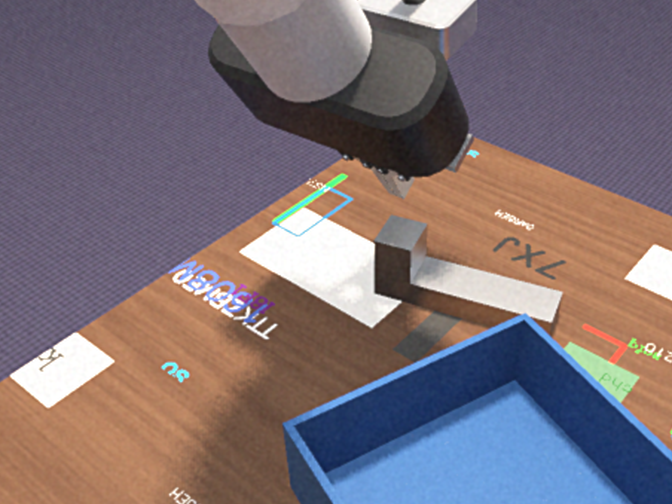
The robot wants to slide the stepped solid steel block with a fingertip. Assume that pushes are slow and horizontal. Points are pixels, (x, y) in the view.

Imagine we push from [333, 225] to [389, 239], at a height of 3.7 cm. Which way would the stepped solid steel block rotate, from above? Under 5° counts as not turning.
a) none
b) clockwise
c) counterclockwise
a

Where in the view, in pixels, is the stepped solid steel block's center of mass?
[449, 281]

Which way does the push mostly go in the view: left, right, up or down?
right
